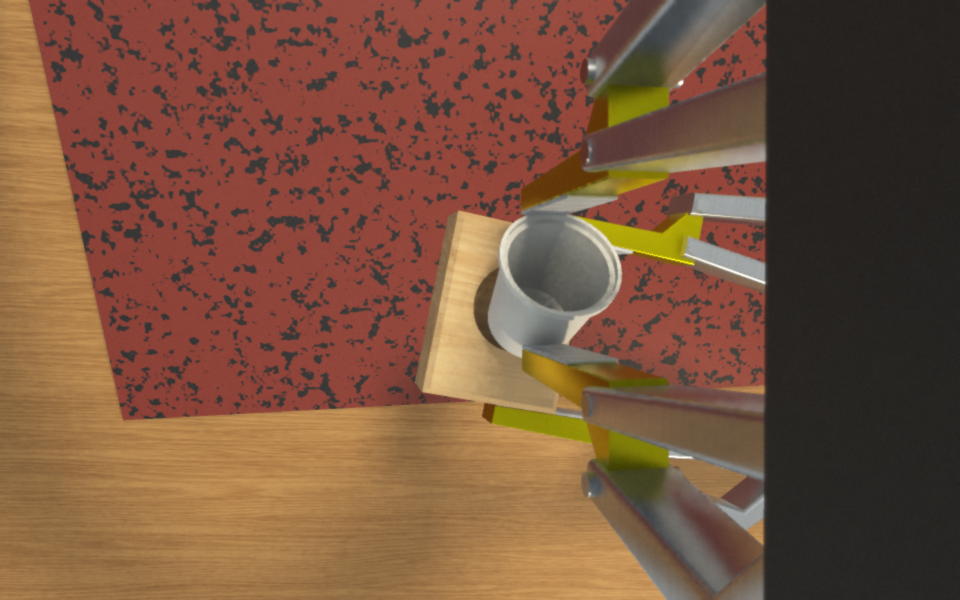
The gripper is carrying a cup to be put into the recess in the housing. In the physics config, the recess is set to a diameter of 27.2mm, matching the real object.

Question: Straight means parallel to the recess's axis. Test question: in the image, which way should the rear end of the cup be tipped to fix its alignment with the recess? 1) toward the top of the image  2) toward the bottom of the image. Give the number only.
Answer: 2
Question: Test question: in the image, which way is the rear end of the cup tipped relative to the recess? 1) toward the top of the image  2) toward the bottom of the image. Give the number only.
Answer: 1
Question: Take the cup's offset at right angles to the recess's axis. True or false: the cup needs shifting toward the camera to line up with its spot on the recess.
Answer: True
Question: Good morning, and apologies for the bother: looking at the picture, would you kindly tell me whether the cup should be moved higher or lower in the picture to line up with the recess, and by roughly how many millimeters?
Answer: Higher, by 3.5 mm
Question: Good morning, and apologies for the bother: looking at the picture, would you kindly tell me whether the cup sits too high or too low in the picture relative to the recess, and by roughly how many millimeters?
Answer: Too low, by 3.5 mm
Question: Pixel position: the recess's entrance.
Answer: (516, 307)
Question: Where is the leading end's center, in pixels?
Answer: (529, 321)
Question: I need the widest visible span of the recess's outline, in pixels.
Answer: 89 px
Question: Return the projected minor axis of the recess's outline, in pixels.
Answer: 85 px
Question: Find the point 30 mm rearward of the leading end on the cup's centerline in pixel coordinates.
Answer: (560, 264)
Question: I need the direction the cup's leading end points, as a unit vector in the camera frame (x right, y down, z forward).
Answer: [-0.21, 0.52, 0.83]
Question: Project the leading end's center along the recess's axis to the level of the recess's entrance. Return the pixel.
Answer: (520, 320)
